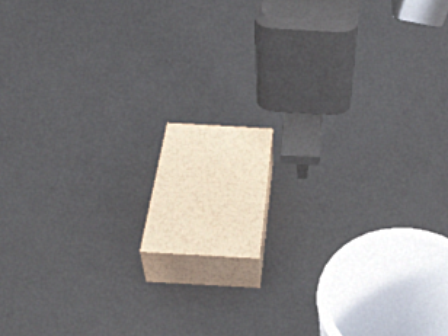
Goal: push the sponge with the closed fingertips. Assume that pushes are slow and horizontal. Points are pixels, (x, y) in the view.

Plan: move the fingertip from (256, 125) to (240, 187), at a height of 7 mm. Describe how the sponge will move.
It slides, and turns clockwise by about 10° (seen from above).
